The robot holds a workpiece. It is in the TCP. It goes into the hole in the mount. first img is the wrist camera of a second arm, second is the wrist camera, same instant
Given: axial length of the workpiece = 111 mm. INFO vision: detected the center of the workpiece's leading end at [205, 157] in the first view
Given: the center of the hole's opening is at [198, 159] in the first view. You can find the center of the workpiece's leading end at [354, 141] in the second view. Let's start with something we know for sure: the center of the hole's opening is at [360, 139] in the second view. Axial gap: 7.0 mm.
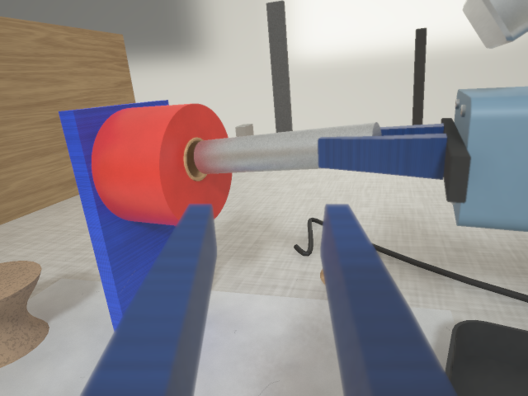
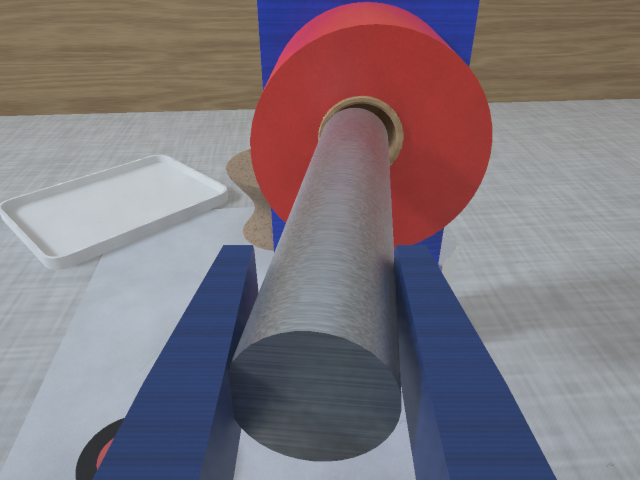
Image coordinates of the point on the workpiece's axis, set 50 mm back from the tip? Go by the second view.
[344, 203]

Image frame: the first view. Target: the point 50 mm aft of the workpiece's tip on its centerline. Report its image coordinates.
[271, 152]

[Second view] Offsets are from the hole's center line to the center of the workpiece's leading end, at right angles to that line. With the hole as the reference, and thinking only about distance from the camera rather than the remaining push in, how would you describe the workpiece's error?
Closer to the camera than the target

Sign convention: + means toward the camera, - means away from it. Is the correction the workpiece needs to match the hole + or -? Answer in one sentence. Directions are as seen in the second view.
The correction is -.

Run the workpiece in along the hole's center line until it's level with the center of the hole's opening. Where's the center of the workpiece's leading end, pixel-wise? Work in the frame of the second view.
[353, 134]

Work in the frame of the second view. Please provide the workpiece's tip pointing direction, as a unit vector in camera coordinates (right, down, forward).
[0.10, -0.47, 0.88]

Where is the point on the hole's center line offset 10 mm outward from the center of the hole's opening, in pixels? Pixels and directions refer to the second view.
[361, 150]

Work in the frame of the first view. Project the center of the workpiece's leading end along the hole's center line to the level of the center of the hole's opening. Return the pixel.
[196, 157]

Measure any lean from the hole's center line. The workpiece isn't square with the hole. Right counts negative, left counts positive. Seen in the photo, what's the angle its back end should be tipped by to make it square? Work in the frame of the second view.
-4°

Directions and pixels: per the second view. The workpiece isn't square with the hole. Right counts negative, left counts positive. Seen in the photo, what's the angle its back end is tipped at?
4°

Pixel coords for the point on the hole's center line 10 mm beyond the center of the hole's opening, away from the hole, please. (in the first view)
[211, 159]

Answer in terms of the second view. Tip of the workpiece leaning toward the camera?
No

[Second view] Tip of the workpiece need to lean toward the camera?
Yes
